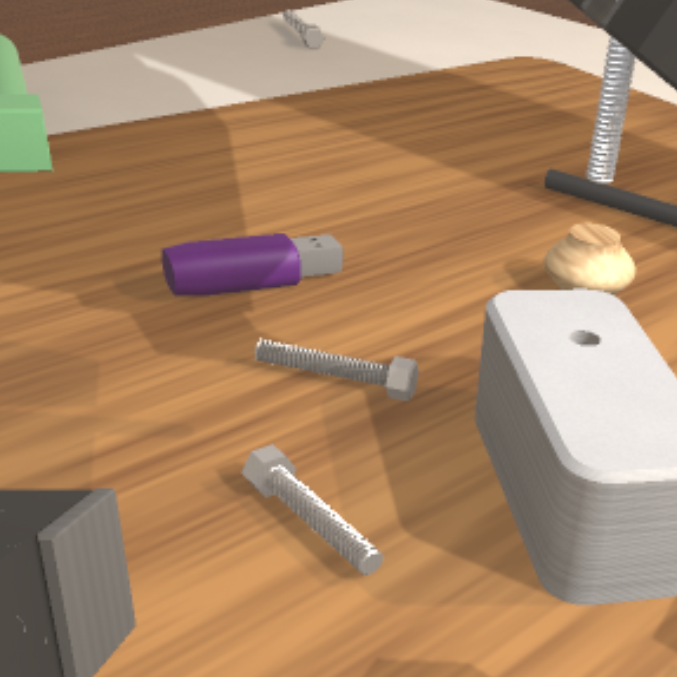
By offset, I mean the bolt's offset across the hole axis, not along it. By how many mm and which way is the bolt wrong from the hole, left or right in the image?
2.1 mm left
